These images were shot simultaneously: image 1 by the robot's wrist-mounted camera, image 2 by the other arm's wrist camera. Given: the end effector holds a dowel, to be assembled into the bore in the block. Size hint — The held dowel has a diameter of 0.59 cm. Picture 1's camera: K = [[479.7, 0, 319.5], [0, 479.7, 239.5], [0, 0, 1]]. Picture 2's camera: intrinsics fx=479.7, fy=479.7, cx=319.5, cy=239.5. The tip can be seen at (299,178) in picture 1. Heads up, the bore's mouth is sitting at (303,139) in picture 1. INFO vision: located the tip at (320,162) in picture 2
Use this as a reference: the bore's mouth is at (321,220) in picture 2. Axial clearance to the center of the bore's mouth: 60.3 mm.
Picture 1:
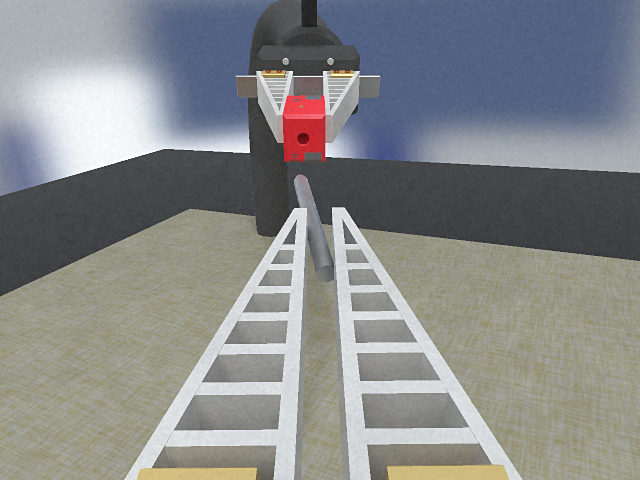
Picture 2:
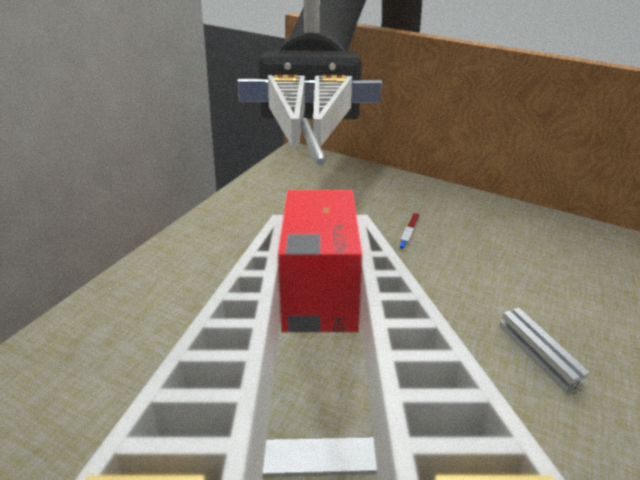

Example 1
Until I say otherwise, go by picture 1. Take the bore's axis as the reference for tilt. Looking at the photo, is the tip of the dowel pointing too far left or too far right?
It's pointing too far left.
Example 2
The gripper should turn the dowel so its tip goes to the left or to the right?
So the tip goes to the right.
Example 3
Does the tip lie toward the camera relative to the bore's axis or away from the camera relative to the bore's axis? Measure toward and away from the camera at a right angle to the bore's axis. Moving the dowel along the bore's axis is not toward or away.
toward
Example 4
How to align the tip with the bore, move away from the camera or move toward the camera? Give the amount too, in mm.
away, 2 mm
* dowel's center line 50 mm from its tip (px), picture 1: (315,234)
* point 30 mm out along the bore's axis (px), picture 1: (301,158)
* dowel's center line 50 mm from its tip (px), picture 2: (308,133)
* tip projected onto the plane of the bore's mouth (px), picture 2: (321,216)
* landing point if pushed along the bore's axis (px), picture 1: (303,136)
